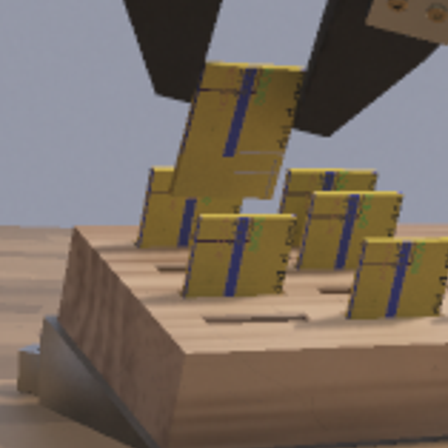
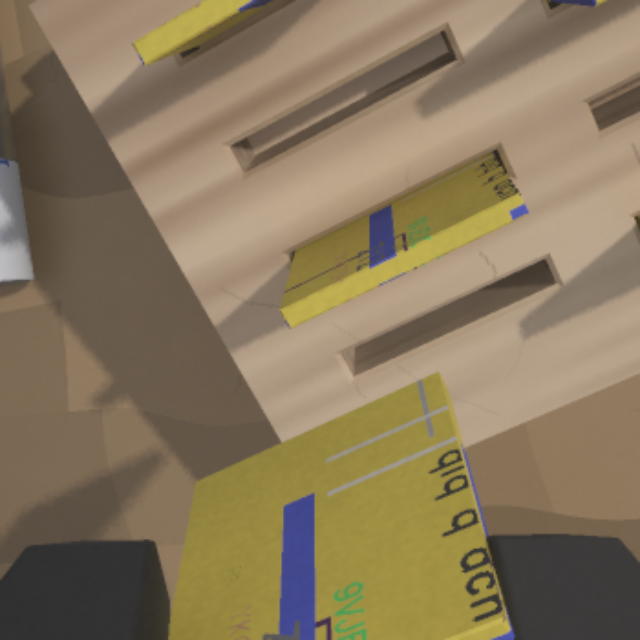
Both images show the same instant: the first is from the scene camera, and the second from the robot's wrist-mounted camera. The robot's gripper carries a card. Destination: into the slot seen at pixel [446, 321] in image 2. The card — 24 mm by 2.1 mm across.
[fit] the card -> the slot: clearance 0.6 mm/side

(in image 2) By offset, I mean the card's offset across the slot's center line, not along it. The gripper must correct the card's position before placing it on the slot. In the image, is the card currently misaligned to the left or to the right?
To the left
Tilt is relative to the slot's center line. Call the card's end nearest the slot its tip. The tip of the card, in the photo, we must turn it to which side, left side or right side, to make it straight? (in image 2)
right
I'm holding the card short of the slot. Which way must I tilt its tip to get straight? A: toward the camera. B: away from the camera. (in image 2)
B
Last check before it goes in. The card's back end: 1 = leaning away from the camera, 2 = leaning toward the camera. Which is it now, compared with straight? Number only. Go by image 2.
1
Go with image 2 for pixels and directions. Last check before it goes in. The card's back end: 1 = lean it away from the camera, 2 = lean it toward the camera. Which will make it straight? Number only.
2
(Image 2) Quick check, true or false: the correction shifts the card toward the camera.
True
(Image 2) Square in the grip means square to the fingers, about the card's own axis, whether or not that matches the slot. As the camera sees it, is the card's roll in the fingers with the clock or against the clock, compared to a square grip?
against the clock
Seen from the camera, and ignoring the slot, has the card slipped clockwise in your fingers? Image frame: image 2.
No
